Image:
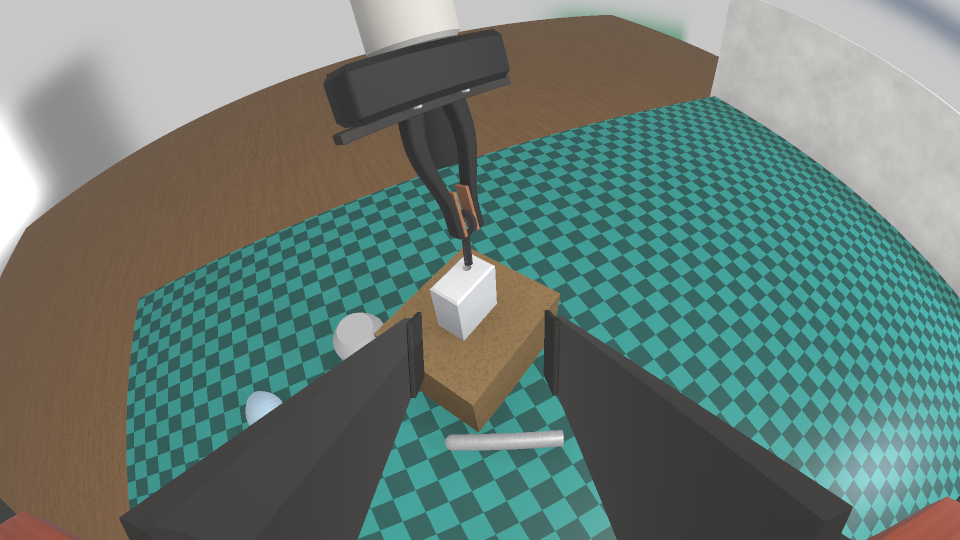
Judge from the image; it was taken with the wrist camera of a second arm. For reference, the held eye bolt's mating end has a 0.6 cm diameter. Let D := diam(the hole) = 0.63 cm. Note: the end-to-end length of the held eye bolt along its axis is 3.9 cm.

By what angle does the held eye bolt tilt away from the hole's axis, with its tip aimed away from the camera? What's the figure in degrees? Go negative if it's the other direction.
-23
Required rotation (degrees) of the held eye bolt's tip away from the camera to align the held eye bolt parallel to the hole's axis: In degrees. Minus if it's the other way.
23
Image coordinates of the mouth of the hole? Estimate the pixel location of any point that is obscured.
(466, 267)
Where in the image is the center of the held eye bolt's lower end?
(468, 264)
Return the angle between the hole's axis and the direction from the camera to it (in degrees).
42
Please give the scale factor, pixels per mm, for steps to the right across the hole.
1.5
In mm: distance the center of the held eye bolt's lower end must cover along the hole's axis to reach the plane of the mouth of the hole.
2.3 mm
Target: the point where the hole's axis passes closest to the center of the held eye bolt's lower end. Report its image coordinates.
(466, 265)
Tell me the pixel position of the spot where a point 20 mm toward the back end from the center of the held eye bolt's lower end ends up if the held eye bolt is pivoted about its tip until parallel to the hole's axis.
(466, 243)
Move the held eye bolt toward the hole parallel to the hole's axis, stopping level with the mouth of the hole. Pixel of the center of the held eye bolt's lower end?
(468, 266)
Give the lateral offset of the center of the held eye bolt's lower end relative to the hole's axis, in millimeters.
1.8
